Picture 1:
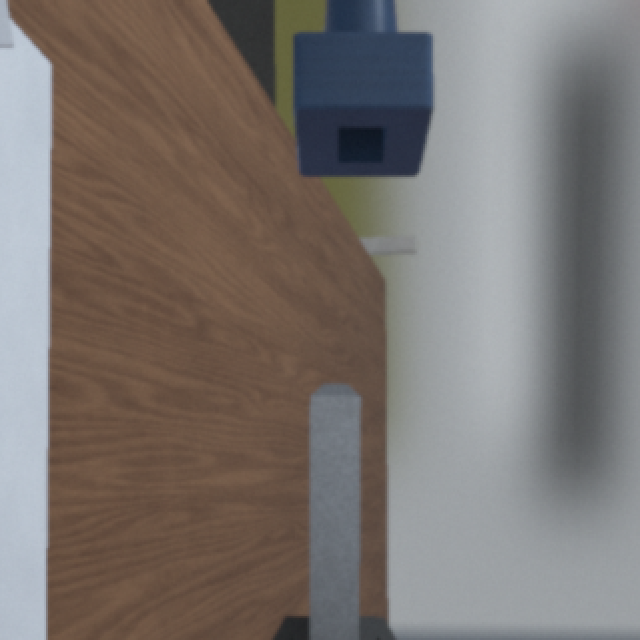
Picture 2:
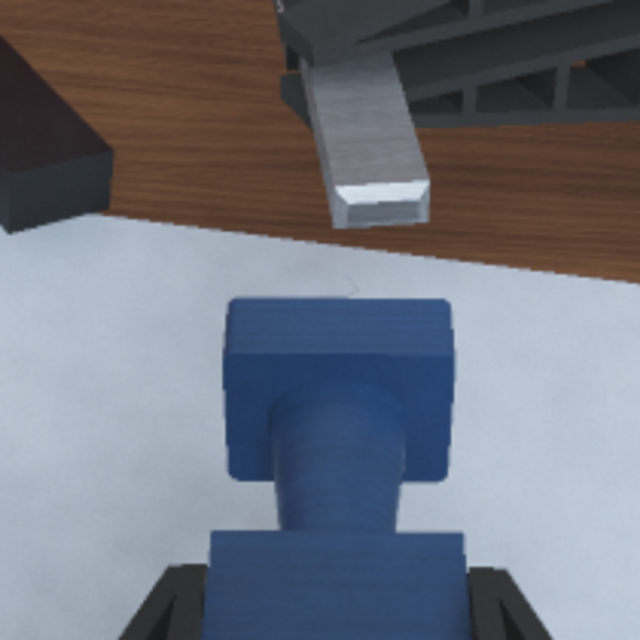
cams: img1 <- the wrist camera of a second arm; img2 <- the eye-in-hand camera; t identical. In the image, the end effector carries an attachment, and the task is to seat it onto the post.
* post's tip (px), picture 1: x=335, y=386
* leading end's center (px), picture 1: x=361, y=145
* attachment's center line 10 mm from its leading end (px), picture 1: x=360, y=64
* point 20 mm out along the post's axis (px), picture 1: x=336, y=207
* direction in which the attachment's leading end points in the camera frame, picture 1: [0.00, 1.00, -0.03]
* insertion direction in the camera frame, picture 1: [0.00, 1.00, 0.09]
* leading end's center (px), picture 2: x=338, y=361
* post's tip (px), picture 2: x=383, y=211
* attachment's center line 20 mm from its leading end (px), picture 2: x=337, y=508
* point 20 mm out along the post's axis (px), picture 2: x=411, y=321
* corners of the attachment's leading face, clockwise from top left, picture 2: x=226, y=295, x=452, y=296, x=443, y=423, x=233, y=421
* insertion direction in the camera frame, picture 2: [-0.11, -0.66, 0.75]
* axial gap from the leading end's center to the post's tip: 29 mm
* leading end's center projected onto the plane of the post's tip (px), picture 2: x=306, y=194
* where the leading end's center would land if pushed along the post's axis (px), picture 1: x=359, y=389
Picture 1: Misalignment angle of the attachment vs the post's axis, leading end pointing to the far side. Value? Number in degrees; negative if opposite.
-7
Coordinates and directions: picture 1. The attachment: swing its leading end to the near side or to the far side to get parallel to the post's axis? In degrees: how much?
far side, 7°
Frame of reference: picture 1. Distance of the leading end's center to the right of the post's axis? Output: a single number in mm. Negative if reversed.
3
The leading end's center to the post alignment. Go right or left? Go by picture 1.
left
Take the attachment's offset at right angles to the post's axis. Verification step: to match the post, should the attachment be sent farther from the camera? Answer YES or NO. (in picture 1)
NO
